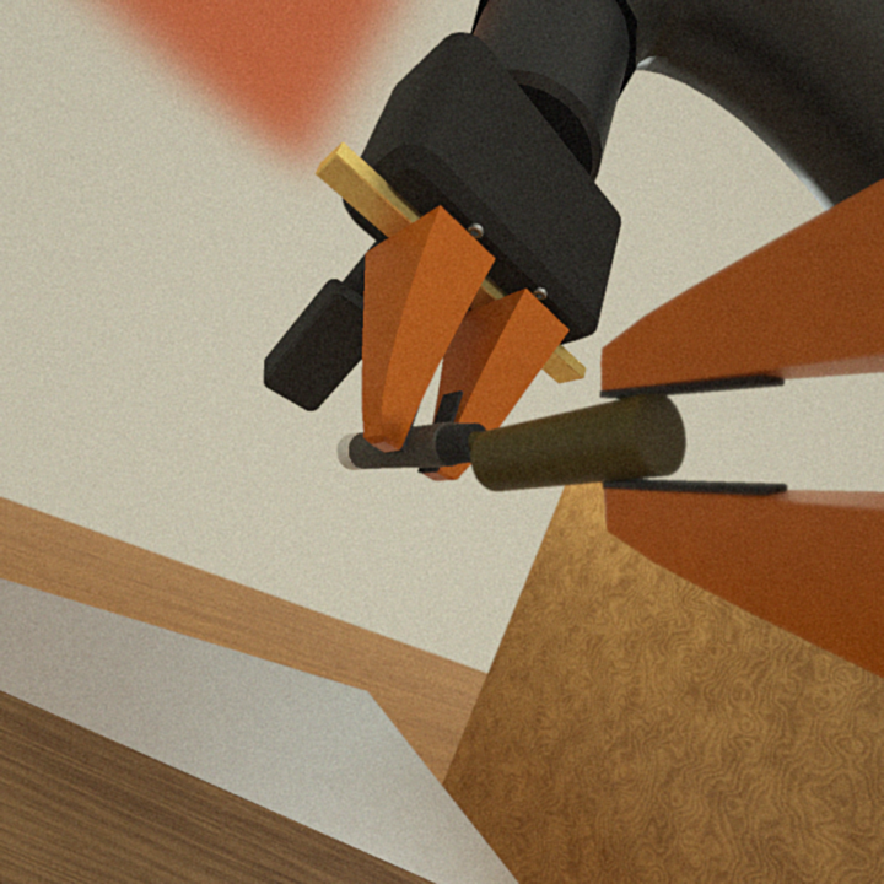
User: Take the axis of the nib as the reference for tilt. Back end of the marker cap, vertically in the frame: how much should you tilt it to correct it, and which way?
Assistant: 5°, down
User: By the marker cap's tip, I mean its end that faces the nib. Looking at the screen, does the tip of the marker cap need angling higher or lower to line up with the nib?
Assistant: Higher
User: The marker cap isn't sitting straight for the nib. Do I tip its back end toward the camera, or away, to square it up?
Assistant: Away
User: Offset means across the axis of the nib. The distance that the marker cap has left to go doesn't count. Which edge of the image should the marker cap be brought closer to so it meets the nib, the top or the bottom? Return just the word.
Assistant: top
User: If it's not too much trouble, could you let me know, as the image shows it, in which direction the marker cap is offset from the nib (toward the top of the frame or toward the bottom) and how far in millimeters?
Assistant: Toward the bottom of the frame, 5 mm
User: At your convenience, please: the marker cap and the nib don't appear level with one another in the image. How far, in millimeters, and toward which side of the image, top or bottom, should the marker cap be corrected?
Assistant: Toward the top, 5 mm
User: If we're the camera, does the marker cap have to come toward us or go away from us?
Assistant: away from us
